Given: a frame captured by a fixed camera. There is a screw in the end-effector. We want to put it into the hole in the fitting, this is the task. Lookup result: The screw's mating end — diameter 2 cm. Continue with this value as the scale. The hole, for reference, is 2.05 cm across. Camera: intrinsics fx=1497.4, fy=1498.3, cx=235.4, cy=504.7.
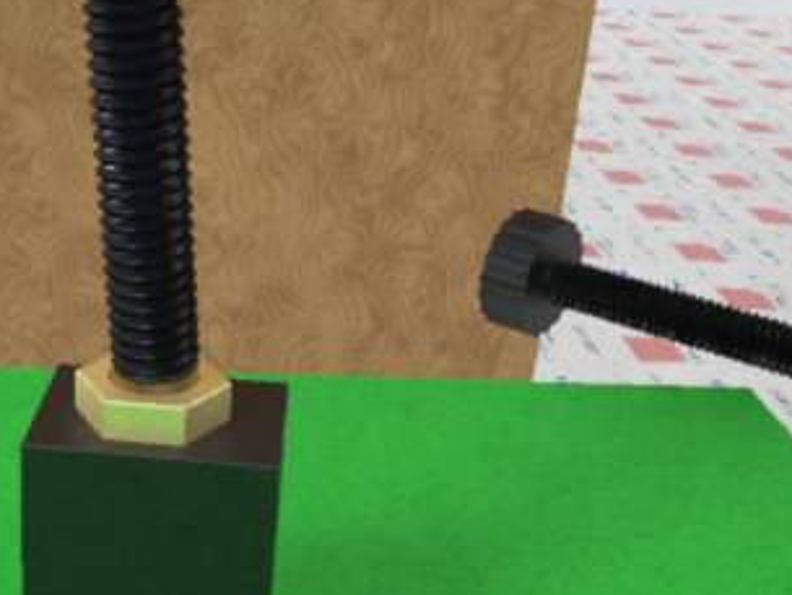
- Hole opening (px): (153, 376)
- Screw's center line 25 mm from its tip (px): (149, 259)
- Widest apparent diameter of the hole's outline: 92 px
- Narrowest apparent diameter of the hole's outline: 38 px
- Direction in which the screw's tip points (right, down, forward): [0.03, 0.85, 0.53]
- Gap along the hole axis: 2.9 mm
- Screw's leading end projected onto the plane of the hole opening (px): (155, 378)
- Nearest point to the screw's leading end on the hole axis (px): (154, 363)
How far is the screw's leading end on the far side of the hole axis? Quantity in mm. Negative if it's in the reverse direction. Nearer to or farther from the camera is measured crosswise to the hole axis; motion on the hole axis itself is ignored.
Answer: -1.3
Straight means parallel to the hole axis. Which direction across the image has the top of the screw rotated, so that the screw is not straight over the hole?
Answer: Left
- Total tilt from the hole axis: 6.0°
